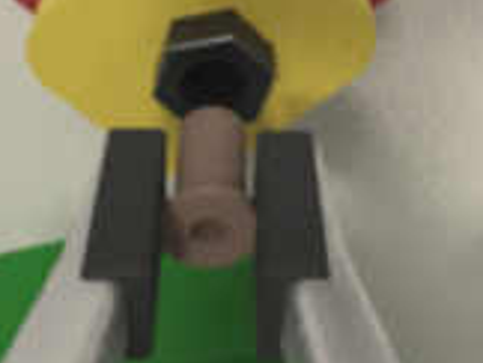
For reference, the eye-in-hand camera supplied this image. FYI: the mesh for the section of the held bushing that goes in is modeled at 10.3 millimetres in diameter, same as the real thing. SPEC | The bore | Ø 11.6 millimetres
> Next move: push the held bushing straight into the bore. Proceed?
Yes. It's lined up and straight, so slide it straight in.
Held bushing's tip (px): (212, 132)
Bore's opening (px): (213, 87)
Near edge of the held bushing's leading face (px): (213, 106)
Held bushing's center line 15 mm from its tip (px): (209, 200)
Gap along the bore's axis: 11.9 mm
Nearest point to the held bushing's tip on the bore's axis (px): (212, 132)
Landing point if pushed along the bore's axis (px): (213, 87)
